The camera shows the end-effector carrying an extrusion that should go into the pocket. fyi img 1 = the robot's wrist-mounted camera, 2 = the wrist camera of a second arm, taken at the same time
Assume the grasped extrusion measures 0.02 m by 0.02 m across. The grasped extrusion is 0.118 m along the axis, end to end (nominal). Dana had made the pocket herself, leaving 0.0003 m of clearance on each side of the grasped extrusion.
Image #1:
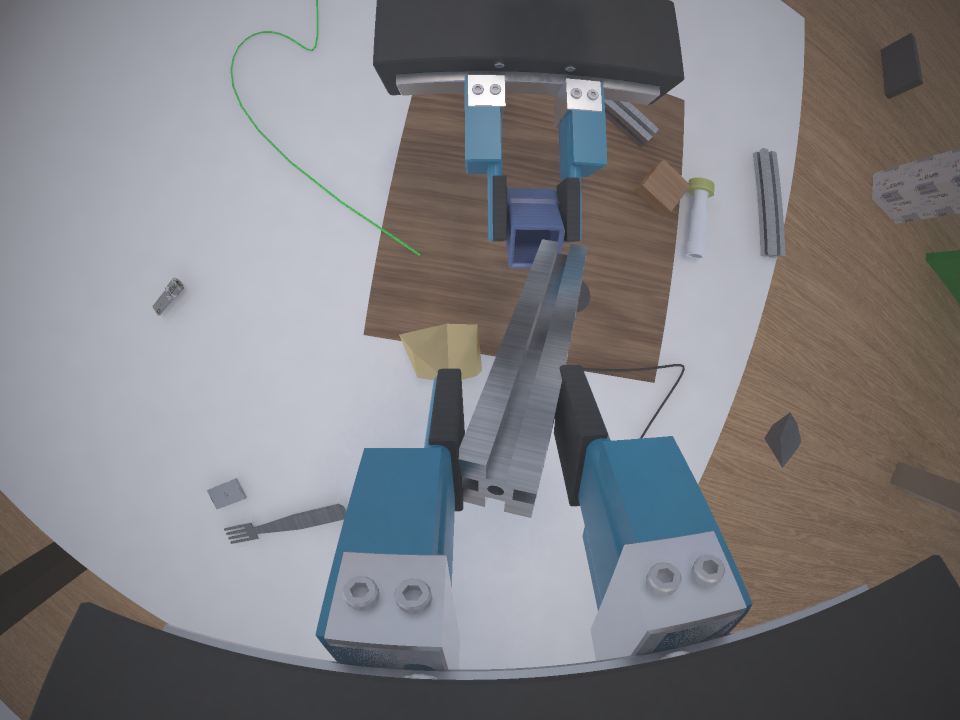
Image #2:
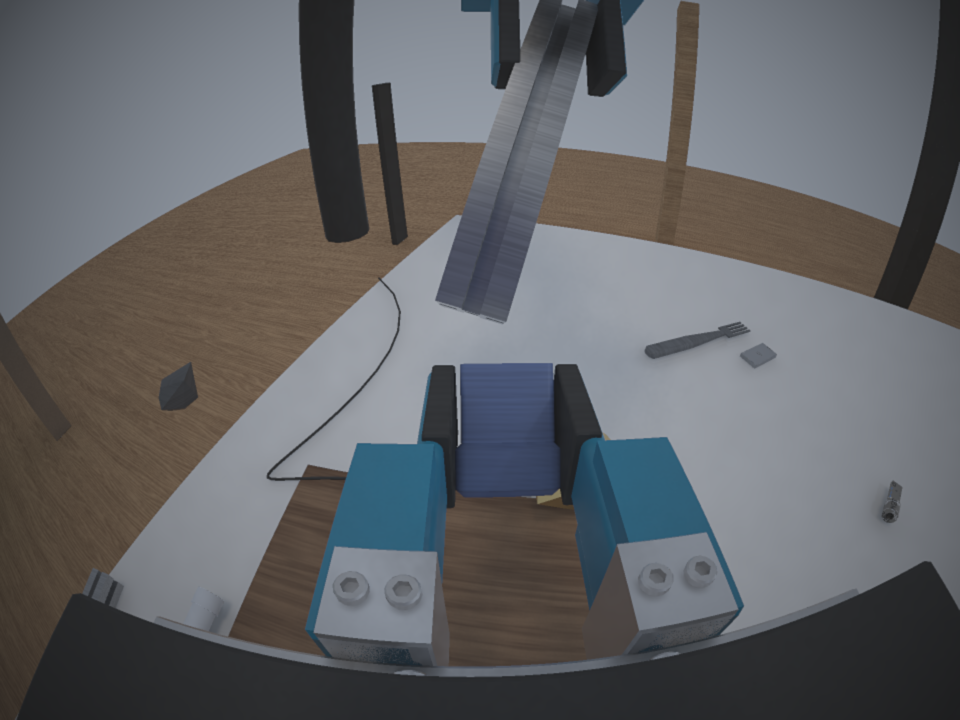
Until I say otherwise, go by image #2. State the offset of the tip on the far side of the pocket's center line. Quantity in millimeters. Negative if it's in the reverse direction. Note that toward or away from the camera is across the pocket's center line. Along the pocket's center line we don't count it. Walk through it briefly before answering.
Image #2: tip at [471, 313], pocket at [504, 368]
Image #1: tip at [562, 262], pocket at [536, 248]
Let g be the gap along the axis, d the offset away from image #2's camera, and s the offset to the right in image #2
s ≈ -9.5 mm
In image #2 it looks 16.2 mm out along the axis: 0.99 g - 0.12 d = 16.2
In image #1 it looks 8.1 mm out along the axis: 0.63 g + 0.75 d - 0.2 s = 8.1
Solving: g = 15.8 mm, d = -5.0 mm
Final answer: -5.0

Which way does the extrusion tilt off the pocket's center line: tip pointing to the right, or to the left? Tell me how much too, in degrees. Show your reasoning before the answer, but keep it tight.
Tip at [471, 313]
50 mm back along its center line: [519, 160]
If it were straight, that would be at [470, 167]
The difference has a component of 47.9 px to the right
At about 3.16 px/mm, that's 47.9 / 3.16 = 15.2 mm
Its tail end leans asin(15.2 / 50) = 18° that way, so its tip points to the left
Final answer: 18° left

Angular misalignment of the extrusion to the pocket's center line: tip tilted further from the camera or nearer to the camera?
further

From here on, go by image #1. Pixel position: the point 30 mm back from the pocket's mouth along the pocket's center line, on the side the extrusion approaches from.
[544, 291]

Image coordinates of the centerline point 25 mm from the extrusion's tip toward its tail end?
[554, 291]

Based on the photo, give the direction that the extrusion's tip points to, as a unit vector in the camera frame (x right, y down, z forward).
[0.28, -0.64, 0.71]

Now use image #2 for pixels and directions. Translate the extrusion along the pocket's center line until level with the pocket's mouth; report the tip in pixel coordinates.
[471, 367]

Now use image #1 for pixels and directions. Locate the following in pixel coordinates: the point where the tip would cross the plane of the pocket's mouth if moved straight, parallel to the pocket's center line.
[557, 241]
